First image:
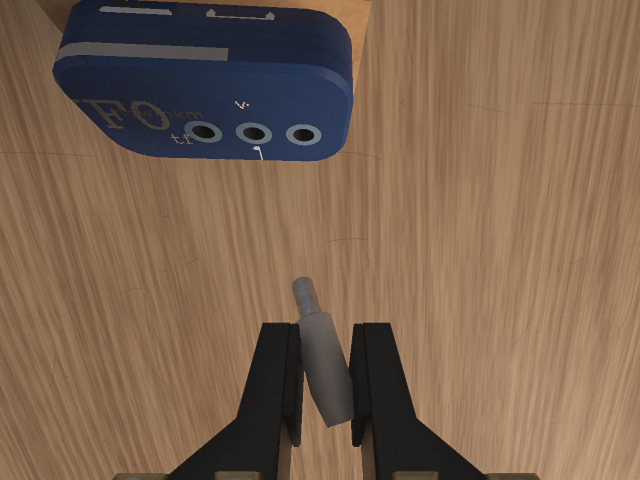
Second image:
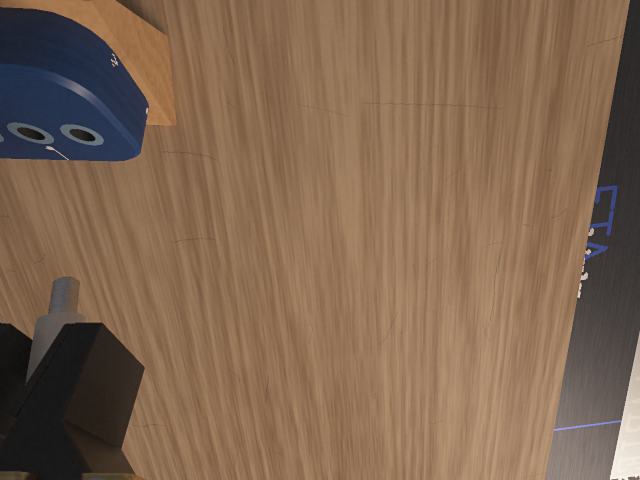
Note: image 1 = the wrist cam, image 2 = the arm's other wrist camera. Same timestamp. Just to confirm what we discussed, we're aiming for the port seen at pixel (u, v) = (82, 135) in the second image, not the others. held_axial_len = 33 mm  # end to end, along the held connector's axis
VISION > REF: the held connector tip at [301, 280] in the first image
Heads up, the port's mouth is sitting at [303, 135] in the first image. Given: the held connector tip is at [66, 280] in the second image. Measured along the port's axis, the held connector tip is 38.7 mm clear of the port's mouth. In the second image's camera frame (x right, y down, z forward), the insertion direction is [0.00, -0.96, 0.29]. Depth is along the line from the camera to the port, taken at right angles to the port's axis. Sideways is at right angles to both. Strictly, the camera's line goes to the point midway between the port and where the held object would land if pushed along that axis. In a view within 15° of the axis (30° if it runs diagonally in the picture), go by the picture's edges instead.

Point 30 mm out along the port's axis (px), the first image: [301, 240]
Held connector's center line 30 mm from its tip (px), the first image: [336, 405]
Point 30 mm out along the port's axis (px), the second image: [56, 240]
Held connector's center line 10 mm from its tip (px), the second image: [62, 316]
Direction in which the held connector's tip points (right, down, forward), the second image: [-0.29, -0.82, 0.49]
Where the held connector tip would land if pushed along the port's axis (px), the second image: [97, 148]
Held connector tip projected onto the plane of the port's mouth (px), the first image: [303, 148]

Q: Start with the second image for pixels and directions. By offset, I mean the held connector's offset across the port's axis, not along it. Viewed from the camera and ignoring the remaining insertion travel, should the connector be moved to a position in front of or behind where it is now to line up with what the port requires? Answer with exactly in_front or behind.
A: in_front

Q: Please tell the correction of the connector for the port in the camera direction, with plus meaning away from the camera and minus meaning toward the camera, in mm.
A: -5 mm

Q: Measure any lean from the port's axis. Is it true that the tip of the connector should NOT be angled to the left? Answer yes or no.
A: yes

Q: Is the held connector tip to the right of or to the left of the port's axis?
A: Right

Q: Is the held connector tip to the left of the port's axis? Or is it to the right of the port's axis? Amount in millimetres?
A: Right, 4 mm

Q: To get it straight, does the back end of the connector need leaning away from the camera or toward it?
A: Away from the camera

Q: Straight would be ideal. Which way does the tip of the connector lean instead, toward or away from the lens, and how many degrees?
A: Away from the lens, 22°
